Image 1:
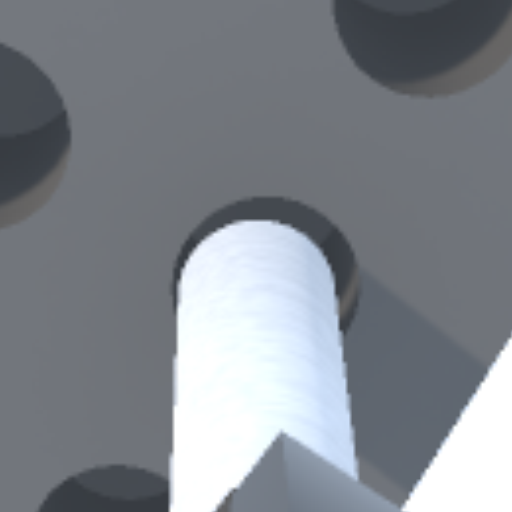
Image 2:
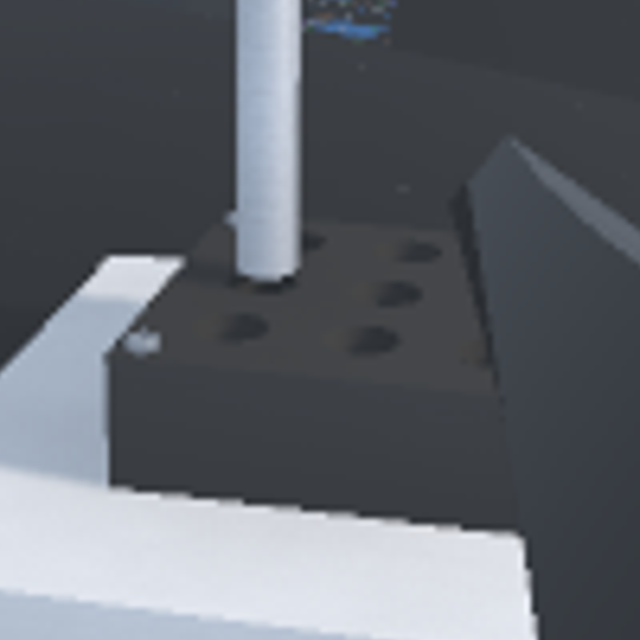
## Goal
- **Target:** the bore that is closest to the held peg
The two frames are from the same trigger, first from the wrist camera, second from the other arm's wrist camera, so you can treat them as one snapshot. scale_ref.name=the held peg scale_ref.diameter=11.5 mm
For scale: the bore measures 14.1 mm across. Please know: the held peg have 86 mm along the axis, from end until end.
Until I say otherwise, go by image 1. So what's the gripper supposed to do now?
It's lined up and straight, so slide it straight in.

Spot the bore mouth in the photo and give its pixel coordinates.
[265, 289]

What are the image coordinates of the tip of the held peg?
[256, 296]

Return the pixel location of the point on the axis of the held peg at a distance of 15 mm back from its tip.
[259, 371]

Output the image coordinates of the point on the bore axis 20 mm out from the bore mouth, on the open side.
[271, 390]

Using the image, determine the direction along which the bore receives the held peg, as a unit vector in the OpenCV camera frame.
[0.01, -0.52, 0.85]

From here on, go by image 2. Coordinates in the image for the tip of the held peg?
[267, 267]

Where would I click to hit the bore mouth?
[262, 281]

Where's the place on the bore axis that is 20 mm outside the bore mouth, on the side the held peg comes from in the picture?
[262, 183]

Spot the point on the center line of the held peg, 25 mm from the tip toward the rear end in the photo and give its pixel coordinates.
[267, 143]

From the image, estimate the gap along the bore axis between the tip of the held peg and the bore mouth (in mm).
3

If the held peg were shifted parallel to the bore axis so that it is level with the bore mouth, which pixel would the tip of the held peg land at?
[267, 282]

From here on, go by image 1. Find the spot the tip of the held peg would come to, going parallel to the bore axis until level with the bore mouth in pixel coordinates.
[256, 282]
